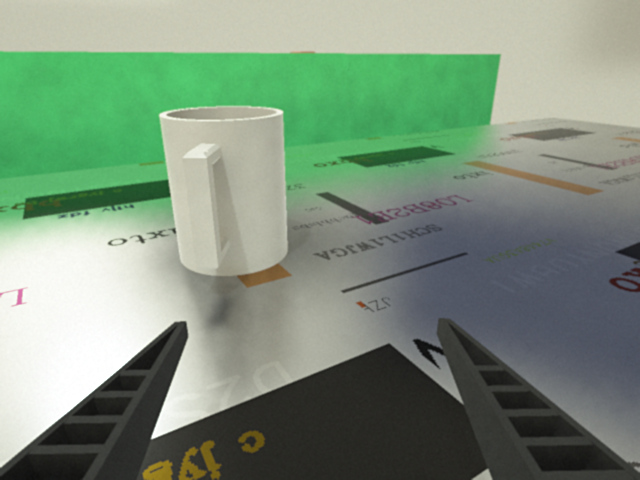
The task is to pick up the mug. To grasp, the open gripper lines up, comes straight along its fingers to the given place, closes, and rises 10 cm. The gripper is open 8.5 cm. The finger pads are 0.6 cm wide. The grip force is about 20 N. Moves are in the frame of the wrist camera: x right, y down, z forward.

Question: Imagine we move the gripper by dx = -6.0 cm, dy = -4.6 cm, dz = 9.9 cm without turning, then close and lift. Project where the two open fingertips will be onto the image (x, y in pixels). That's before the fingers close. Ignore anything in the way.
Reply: (137, 212) and (286, 211)

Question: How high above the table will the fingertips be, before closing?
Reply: 4.4 cm

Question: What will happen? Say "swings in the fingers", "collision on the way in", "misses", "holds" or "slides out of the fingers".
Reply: holds
